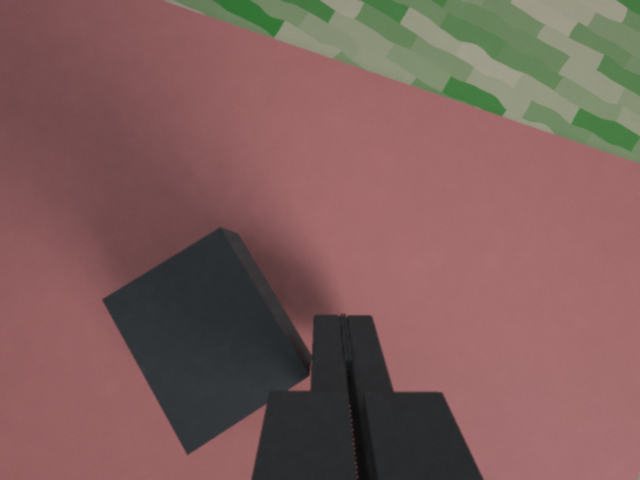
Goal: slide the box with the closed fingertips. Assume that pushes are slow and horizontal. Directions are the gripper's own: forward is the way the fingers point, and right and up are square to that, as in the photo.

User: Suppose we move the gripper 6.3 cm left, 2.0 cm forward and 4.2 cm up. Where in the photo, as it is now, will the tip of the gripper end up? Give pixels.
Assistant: (207, 230)

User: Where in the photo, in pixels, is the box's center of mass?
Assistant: (216, 329)

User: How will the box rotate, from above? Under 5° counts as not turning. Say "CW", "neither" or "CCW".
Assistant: CCW

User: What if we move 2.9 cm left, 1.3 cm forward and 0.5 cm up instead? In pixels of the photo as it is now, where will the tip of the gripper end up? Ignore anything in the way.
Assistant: (280, 307)
